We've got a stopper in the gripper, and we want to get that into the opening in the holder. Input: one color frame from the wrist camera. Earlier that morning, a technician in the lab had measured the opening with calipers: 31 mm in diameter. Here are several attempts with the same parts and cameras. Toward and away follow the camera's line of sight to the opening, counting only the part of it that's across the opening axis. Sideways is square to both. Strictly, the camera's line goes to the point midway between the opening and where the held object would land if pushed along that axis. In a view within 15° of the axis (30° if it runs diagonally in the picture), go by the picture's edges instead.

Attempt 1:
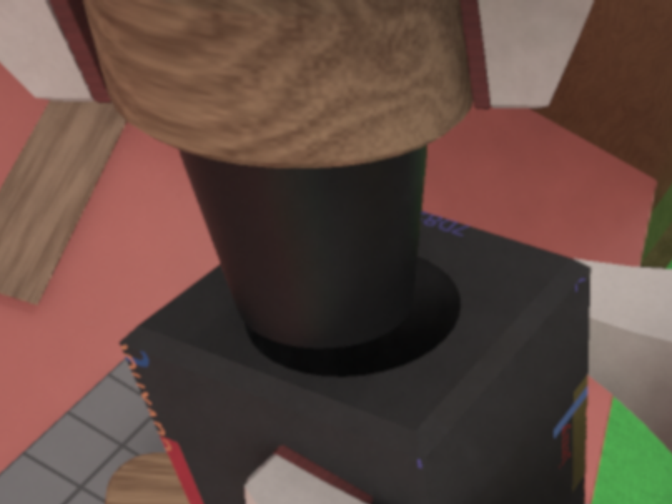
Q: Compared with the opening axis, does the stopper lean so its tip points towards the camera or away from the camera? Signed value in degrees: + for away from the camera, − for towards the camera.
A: -2.3
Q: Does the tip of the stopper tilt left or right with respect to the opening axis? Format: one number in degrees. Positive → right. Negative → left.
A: -4.4
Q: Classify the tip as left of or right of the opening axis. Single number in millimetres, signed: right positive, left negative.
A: -4
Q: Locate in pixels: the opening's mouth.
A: (354, 307)
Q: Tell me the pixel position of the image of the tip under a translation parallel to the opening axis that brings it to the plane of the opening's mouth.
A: (328, 307)

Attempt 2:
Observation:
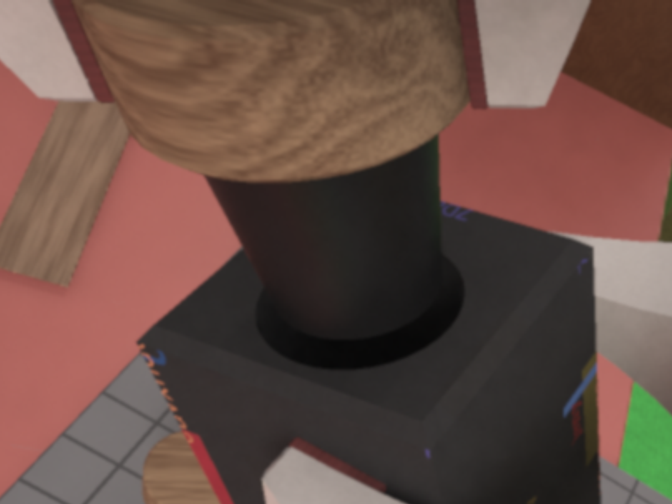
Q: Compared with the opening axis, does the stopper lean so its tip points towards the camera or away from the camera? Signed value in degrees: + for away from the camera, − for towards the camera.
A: 0.0
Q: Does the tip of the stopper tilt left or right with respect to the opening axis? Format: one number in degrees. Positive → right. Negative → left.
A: 0.0
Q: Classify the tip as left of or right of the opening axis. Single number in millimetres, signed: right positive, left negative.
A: 0
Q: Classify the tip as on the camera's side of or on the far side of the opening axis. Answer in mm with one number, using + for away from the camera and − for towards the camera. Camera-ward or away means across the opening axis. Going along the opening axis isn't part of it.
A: 0
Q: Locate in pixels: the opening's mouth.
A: (361, 299)
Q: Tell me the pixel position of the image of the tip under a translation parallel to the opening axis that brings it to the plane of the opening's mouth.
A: (362, 298)

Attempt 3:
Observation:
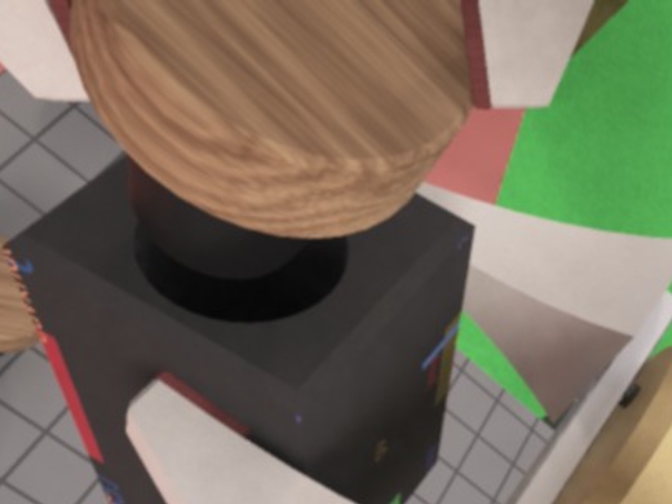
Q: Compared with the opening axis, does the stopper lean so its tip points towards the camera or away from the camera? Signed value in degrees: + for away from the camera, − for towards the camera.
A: 16.5
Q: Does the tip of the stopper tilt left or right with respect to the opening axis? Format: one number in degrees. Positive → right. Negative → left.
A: -14.4
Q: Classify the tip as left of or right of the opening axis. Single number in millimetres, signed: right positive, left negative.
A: -2
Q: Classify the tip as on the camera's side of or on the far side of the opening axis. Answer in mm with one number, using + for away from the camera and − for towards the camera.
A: 2
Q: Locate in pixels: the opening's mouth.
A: (244, 244)
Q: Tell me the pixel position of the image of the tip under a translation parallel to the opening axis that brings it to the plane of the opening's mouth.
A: (225, 235)

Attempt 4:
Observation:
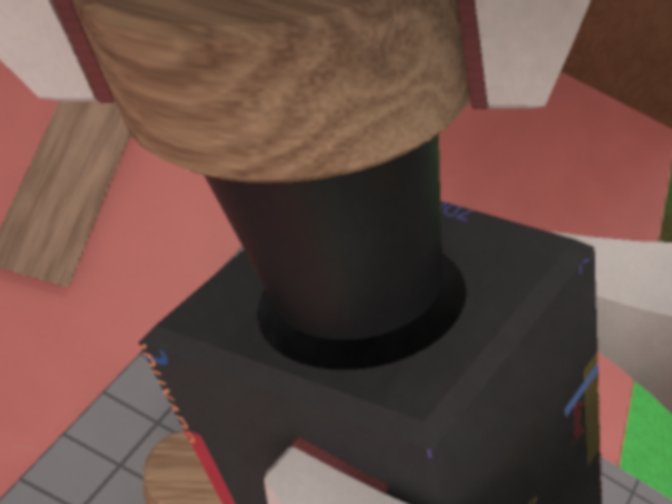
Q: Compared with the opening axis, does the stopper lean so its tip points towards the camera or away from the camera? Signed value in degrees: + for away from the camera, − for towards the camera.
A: 0.0
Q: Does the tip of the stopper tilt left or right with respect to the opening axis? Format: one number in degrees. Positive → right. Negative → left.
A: 0.0
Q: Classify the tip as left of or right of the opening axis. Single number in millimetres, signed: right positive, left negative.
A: 0
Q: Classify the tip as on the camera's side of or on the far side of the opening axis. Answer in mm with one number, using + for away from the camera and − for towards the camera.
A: 0
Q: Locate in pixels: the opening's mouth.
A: (362, 299)
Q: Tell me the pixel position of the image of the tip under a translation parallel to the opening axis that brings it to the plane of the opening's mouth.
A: (362, 299)

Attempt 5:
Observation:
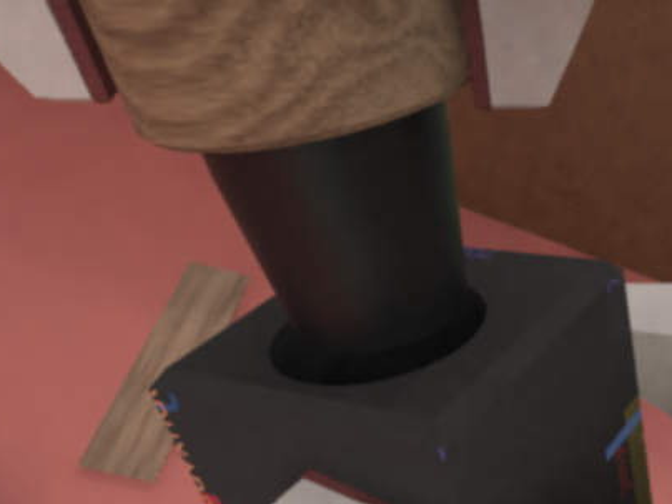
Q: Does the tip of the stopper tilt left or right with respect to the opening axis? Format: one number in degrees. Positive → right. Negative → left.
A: 0.6
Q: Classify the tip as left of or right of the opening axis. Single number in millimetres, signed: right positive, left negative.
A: 1
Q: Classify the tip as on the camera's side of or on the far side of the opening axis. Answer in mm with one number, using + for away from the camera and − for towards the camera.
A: 2
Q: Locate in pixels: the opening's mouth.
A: (378, 327)
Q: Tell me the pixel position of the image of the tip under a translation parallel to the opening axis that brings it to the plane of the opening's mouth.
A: (386, 318)

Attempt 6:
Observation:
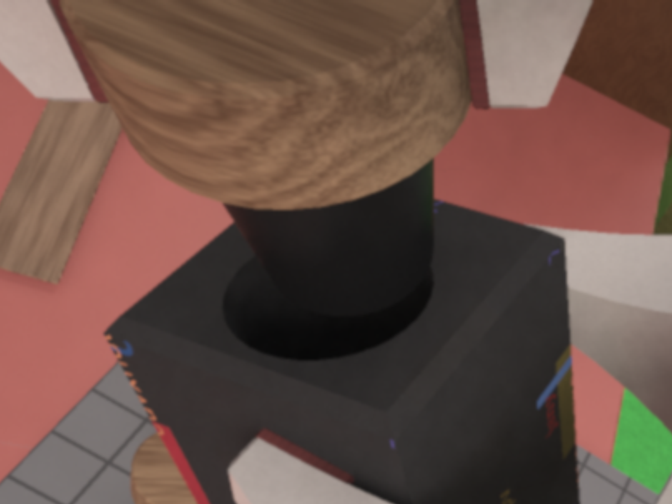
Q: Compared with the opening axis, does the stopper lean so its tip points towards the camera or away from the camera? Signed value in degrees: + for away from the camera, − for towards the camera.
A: 12.4
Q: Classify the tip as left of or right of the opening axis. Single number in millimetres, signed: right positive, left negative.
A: 5
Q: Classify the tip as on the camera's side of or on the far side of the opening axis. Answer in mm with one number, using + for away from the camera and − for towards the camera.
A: 4
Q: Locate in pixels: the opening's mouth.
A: (329, 289)
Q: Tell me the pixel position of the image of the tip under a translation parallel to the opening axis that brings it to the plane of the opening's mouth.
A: (354, 265)

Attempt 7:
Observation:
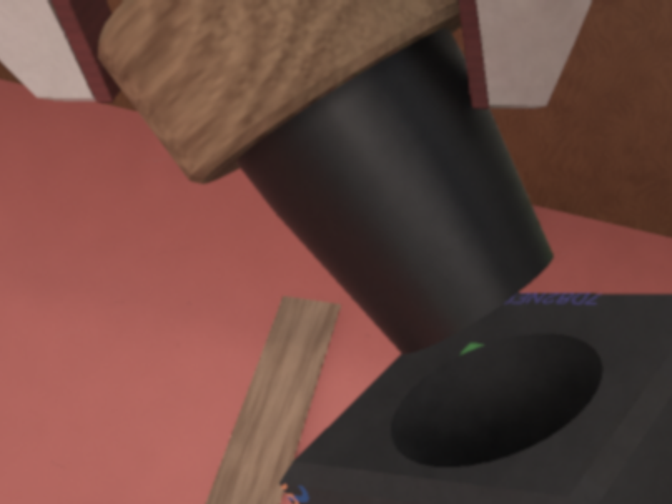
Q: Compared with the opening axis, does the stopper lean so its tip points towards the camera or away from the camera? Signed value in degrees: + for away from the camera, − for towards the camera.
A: -15.4
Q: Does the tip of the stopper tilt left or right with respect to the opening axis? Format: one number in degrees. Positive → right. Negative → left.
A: 10.8
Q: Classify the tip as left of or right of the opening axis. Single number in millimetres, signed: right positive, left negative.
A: 2
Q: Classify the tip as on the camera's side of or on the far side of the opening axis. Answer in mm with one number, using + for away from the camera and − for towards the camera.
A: 5
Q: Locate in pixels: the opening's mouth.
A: (495, 395)
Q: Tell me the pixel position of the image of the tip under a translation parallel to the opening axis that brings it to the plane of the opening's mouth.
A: (504, 371)

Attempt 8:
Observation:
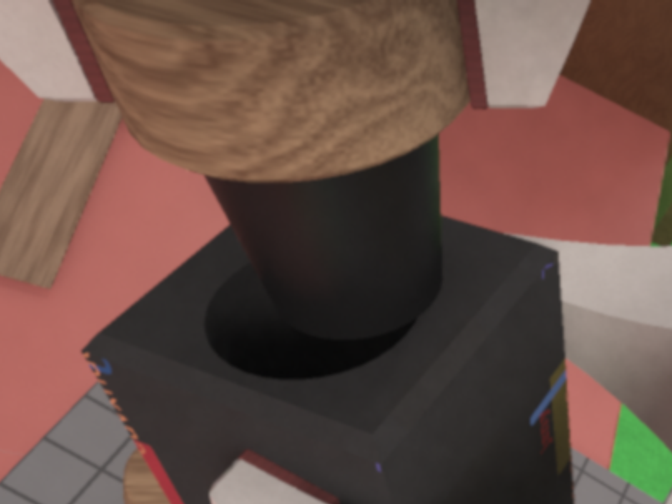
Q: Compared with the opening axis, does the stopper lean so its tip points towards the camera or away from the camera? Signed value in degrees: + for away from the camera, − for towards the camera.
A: 0.0
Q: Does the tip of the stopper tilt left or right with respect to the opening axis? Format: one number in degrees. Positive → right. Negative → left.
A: 0.0
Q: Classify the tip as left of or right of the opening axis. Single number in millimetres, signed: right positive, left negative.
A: 7
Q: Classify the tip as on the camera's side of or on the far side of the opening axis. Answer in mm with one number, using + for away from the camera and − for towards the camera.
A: 3
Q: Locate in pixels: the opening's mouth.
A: (314, 305)
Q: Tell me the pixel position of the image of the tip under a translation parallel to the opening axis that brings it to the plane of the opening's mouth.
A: (358, 284)
